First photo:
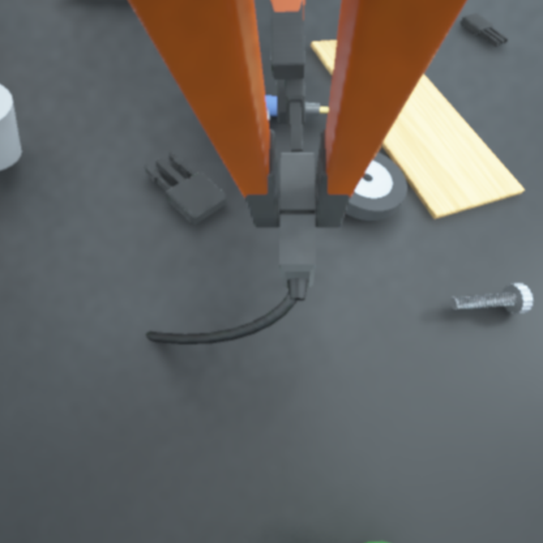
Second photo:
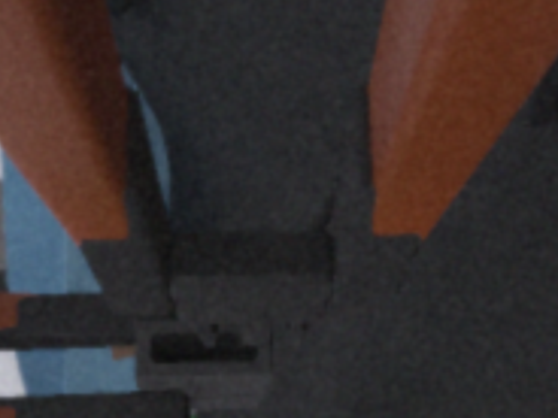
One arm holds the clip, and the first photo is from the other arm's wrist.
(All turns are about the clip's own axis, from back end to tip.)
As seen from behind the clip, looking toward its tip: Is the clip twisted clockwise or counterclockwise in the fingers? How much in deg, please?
0.0°
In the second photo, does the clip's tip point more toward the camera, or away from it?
away
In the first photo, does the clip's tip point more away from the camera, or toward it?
toward
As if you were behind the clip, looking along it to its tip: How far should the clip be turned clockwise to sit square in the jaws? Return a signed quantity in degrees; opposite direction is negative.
0.0
